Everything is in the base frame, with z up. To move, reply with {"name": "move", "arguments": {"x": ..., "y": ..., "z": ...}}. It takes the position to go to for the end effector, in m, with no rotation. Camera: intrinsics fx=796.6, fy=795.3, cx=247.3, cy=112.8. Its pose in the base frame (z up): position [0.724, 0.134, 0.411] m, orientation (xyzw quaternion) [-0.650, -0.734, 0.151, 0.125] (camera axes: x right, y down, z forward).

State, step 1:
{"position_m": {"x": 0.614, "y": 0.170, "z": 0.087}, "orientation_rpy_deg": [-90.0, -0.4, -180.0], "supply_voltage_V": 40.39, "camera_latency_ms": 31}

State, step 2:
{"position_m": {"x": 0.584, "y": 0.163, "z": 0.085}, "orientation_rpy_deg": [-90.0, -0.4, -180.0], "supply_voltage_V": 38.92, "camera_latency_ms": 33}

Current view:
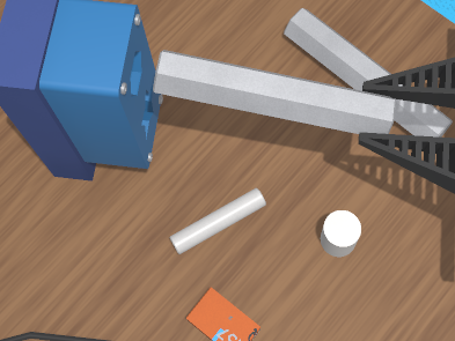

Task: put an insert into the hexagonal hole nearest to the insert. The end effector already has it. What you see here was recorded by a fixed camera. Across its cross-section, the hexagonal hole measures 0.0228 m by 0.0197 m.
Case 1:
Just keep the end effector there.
{"name": "move", "arguments": {"x": 0.584, "y": 0.163, "z": 0.085}}

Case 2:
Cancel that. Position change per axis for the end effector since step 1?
{"x": -0.030, "y": -0.007, "z": -0.002}

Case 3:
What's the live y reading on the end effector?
0.163 m
